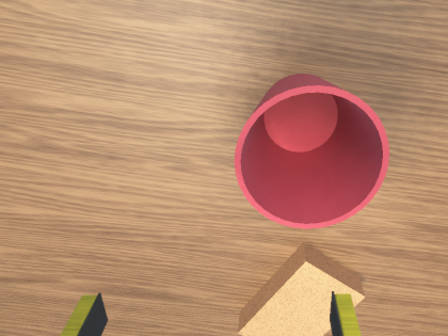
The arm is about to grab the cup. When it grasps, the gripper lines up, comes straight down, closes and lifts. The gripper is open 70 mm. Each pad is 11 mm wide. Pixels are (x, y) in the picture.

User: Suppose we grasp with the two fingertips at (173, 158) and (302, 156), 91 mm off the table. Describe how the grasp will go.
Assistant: The fingers miss it, and close on air.
